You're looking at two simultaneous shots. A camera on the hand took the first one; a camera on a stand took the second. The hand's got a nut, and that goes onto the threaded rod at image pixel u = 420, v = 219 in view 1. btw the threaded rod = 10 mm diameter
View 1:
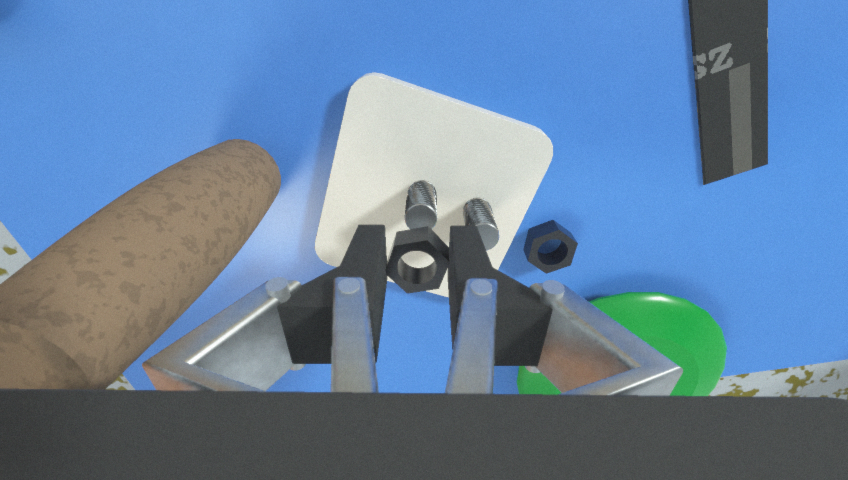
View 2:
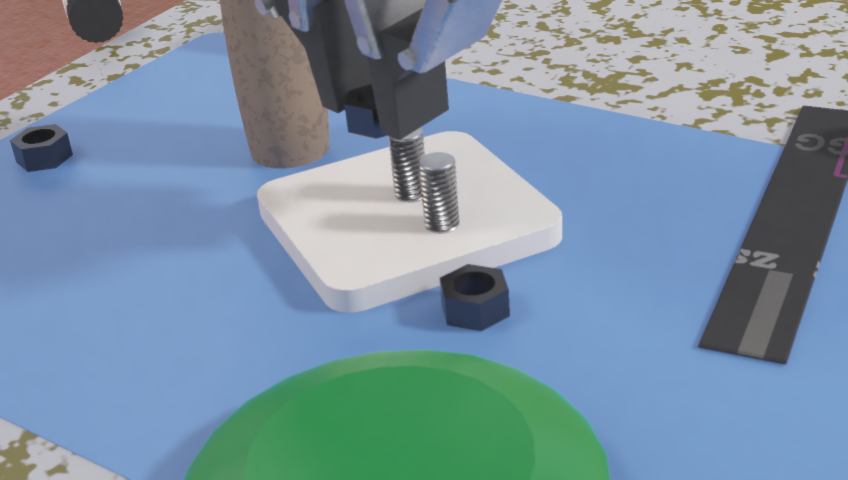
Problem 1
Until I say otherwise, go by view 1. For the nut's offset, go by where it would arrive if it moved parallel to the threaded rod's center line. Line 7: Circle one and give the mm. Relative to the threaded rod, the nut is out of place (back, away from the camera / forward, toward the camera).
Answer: Back, away from the camera, 8.3 mm

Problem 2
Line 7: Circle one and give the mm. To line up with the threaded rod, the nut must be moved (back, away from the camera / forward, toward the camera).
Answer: Forward, toward the camera, 8.3 mm

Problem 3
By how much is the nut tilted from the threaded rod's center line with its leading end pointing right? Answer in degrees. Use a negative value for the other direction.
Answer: +1
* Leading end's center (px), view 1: (418, 252)
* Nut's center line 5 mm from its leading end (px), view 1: (417, 261)
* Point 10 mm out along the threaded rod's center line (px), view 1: (420, 235)
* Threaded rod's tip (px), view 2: (405, 131)
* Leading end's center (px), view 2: (379, 124)
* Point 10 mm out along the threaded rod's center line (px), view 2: (402, 98)
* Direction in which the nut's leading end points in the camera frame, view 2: [0.09, 0.86, 0.51]
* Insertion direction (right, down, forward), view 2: [0.08, 0.85, 0.52]
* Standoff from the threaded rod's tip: 5.3 mm
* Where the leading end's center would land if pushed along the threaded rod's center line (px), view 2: (381, 141)
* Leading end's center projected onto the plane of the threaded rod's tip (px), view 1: (418, 243)

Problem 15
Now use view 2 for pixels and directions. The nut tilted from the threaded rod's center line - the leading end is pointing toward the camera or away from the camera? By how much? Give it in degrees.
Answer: Toward, 1°
